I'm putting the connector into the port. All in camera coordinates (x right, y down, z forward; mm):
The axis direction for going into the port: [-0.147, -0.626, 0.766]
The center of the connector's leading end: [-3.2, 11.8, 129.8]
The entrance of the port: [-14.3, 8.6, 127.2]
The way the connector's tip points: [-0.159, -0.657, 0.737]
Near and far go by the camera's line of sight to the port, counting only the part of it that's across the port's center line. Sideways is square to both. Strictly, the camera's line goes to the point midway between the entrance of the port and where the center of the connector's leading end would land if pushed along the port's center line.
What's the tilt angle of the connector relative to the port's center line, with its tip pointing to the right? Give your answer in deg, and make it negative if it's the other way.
-1

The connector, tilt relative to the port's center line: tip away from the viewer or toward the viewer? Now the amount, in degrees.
toward, 2 deg

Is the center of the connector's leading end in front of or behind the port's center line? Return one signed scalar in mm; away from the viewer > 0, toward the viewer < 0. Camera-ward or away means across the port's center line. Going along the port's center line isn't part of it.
5

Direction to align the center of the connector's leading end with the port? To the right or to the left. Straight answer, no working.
left
